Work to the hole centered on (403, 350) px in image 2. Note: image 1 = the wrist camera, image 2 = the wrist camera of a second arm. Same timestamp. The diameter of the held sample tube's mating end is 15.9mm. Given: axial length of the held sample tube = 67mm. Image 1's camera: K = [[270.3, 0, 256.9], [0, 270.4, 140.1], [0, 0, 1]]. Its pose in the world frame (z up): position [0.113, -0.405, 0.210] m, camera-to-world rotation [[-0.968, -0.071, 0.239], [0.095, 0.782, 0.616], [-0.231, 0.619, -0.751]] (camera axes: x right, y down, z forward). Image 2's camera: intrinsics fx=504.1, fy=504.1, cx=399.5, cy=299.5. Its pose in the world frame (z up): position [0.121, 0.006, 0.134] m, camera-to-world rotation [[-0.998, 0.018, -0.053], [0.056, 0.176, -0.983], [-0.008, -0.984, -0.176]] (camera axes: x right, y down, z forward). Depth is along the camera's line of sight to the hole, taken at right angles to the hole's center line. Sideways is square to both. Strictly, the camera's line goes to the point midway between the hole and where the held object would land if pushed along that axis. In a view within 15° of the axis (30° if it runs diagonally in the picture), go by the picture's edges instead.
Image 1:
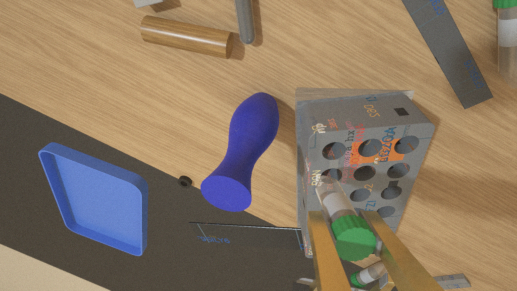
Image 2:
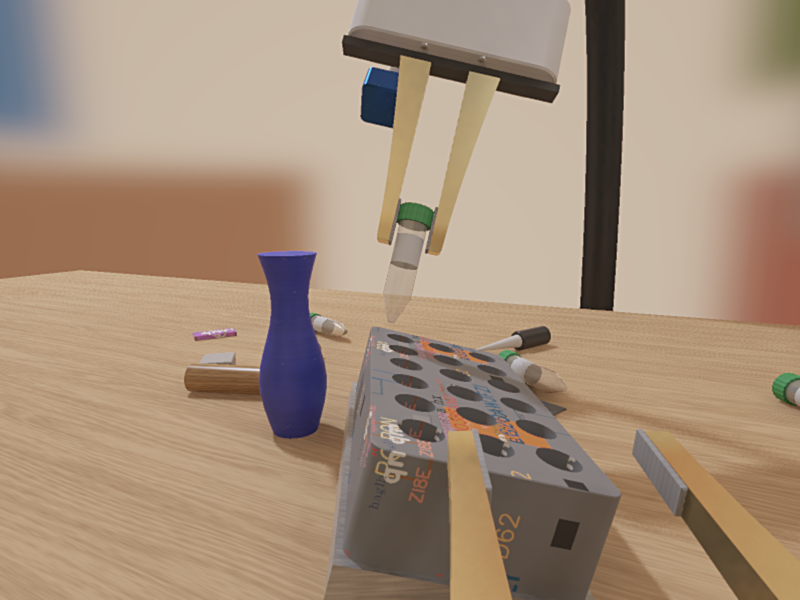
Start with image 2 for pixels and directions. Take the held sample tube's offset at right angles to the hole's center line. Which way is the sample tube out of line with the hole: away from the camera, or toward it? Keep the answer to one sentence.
It is out of line away from the camera.
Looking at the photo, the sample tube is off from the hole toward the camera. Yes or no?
No
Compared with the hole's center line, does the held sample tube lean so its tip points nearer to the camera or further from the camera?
nearer
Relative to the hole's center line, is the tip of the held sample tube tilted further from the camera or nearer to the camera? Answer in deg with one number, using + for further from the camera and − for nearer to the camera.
-18
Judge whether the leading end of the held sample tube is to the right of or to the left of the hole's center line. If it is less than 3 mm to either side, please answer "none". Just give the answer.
left
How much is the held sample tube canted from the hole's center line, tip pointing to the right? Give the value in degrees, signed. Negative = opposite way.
1
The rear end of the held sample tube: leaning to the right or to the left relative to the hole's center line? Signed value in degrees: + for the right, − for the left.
-1
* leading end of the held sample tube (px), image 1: (322, 177)
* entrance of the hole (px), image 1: (331, 176)
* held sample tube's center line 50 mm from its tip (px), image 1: (344, 222)
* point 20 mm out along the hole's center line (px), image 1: (338, 196)
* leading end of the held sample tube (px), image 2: (390, 322)
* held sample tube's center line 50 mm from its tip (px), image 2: (410, 236)
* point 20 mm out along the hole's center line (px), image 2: (412, 314)
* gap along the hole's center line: 11.0 mm
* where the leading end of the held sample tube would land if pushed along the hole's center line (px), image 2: (385, 341)
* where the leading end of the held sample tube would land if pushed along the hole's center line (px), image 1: (319, 167)
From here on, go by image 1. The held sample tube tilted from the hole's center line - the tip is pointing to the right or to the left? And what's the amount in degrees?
left, 5°
